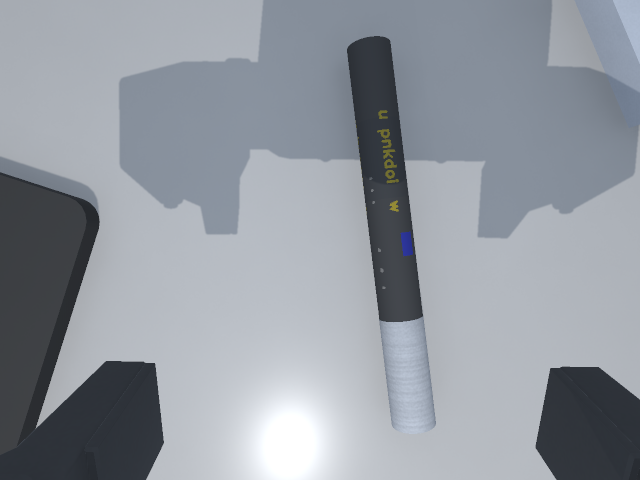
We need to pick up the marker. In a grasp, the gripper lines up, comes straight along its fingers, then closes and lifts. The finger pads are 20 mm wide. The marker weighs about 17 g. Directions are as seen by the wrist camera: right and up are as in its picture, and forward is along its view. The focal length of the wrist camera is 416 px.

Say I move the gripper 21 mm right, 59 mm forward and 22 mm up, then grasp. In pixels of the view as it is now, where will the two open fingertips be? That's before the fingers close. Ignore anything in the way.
(282, 277) and (511, 280)

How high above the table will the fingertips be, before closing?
13 mm

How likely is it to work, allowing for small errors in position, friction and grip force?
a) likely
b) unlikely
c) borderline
c
